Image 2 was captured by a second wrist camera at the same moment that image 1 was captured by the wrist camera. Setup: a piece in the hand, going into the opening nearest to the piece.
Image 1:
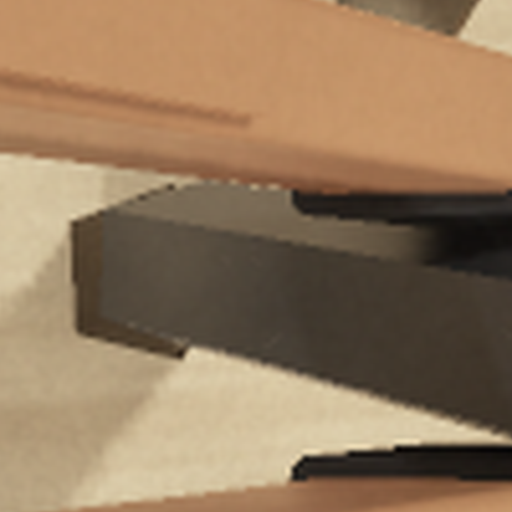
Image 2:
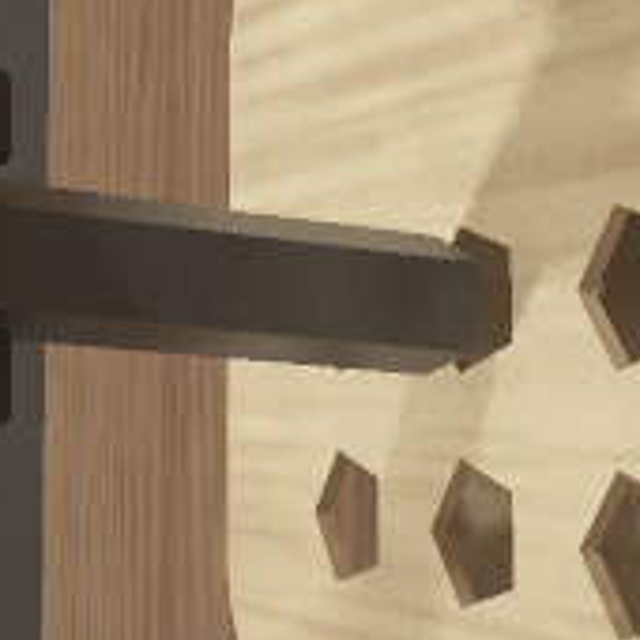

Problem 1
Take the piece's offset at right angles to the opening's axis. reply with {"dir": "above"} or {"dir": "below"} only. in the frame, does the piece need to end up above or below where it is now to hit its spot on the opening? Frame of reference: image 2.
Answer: {"dir": "above"}
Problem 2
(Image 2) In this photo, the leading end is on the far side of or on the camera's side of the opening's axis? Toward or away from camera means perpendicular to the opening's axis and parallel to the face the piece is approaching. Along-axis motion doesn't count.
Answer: Far side
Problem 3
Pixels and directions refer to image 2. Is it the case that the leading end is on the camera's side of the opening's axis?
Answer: No
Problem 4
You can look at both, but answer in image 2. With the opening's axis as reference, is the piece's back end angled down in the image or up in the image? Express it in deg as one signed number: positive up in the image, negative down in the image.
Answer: 4
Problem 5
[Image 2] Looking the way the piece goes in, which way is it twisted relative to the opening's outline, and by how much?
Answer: Clockwise, 4°
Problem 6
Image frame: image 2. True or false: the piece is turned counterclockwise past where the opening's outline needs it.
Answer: False
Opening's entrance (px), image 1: (149, 273)
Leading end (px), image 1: (174, 264)
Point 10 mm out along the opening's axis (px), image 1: (190, 276)
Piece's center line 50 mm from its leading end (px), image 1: (427, 318)
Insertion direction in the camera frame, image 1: [-0.61, -0.04, 0.79]
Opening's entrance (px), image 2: (473, 298)
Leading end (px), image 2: (443, 306)
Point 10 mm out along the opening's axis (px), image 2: (393, 295)
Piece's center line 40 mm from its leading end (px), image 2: (101, 269)
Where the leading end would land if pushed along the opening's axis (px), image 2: (466, 306)
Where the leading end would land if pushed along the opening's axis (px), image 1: (161, 263)
